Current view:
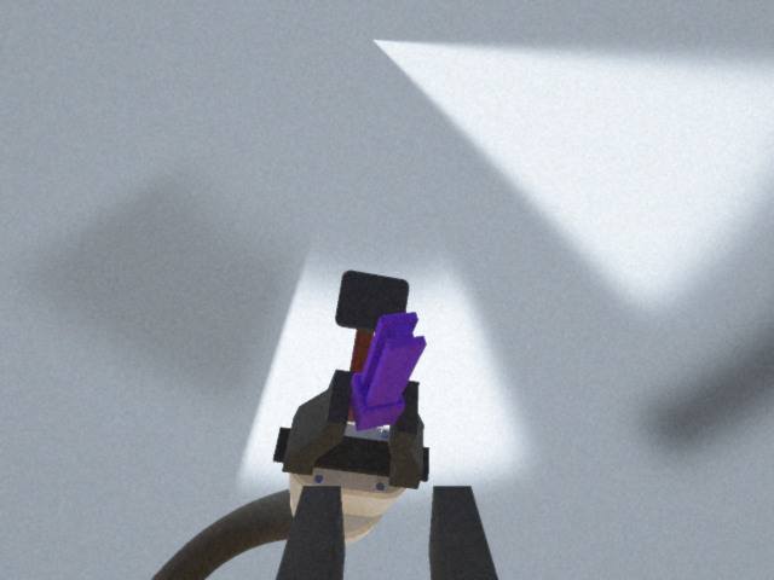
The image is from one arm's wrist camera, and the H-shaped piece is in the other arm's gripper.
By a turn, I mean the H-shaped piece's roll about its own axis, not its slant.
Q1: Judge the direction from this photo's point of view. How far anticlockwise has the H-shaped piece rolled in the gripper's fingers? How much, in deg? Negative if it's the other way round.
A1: 19
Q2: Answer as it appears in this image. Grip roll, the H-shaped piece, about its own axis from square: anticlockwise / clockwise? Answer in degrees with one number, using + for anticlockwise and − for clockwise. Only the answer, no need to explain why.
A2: 19
